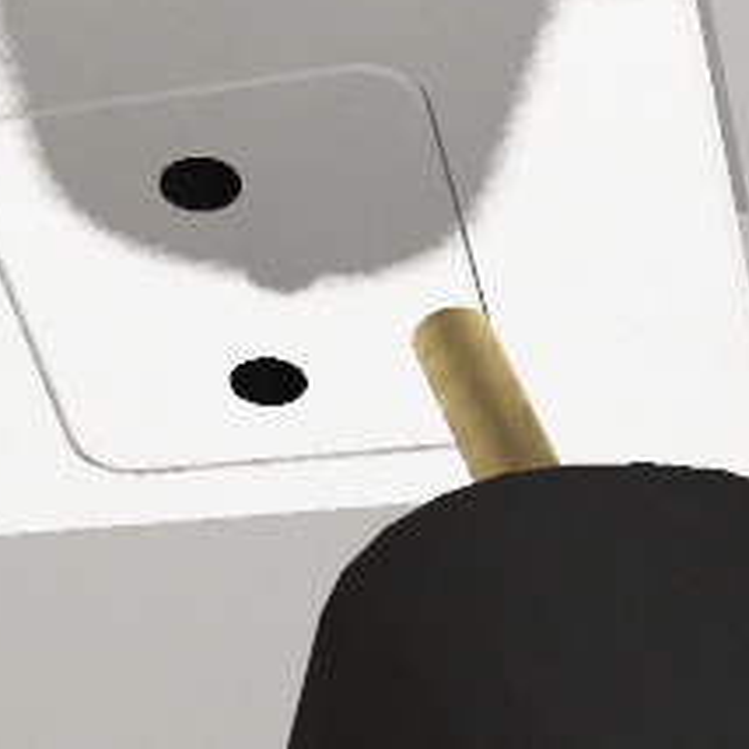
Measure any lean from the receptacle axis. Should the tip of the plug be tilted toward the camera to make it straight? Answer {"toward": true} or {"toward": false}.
{"toward": true}

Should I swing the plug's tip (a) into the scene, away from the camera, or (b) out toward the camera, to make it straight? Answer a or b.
b

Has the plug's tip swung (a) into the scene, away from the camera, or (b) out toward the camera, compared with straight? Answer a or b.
a

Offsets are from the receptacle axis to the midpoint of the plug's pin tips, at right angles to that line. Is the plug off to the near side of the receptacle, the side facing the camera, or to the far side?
near

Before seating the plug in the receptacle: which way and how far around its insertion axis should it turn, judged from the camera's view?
counterclockwise 21°

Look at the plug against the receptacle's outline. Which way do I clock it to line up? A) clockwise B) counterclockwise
B

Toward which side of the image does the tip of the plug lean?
Left

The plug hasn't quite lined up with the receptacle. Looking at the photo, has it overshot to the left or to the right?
It has overshot to the right.

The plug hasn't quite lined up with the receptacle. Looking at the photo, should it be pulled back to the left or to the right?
It should be pulled back to the left.

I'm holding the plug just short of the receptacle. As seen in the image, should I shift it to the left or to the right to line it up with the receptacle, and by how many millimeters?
To the left, 9.6 mm
